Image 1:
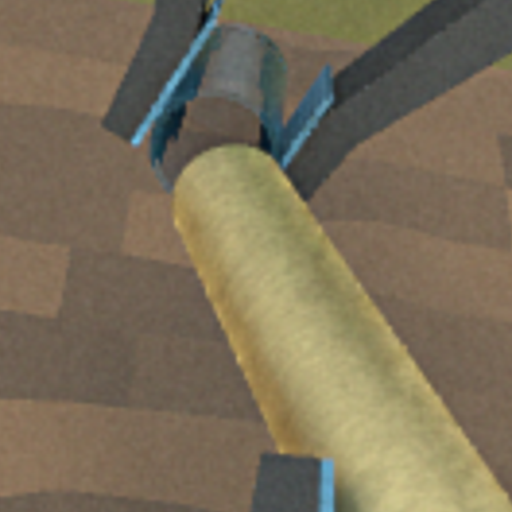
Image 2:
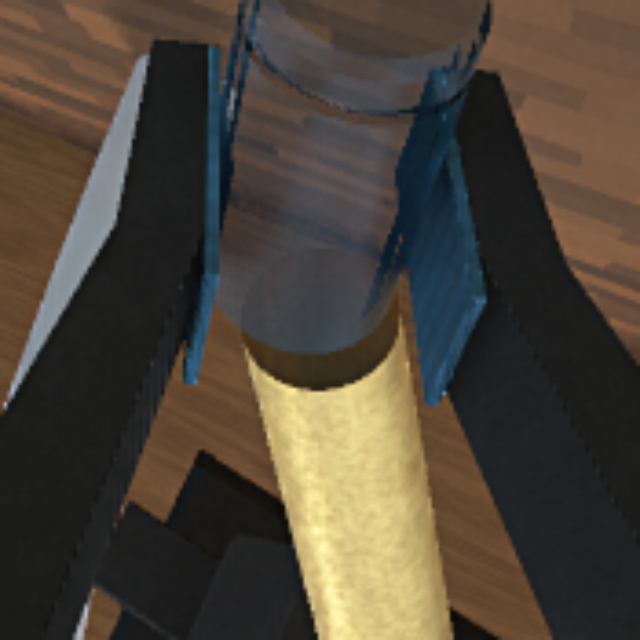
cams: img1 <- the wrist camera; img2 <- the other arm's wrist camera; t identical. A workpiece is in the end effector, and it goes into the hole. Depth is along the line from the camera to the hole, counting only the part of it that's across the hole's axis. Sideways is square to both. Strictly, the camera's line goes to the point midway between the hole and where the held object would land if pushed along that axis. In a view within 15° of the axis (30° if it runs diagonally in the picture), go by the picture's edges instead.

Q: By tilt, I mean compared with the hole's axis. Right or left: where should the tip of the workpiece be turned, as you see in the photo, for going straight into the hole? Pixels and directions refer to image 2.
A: right

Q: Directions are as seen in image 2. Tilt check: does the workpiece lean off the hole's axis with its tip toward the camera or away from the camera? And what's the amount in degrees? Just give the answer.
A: 2° away

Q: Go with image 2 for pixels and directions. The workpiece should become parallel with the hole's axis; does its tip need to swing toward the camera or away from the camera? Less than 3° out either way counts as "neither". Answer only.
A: neither

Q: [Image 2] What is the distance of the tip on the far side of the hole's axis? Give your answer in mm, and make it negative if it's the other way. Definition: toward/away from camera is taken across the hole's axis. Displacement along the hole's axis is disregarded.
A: 2.1

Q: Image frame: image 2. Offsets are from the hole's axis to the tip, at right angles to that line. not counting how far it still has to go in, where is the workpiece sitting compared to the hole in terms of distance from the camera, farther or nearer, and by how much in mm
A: farther, 2.1 mm

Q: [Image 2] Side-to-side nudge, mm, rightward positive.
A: -4.2 mm
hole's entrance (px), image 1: (214, 151)
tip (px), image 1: (229, 199)
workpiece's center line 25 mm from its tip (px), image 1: (273, 276)
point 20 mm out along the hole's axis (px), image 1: (201, 199)
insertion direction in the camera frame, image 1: [0.03, -0.38, 0.92]
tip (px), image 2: (319, 314)
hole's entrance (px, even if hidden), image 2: (296, 253)
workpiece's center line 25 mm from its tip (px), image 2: (347, 450)
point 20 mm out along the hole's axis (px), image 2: (270, 351)
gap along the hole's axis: 12.6 mm
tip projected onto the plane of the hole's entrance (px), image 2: (338, 251)
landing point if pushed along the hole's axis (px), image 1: (235, 169)

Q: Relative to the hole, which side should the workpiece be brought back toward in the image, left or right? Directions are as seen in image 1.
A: Left

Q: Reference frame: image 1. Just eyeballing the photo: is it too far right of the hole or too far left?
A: It's too far right.
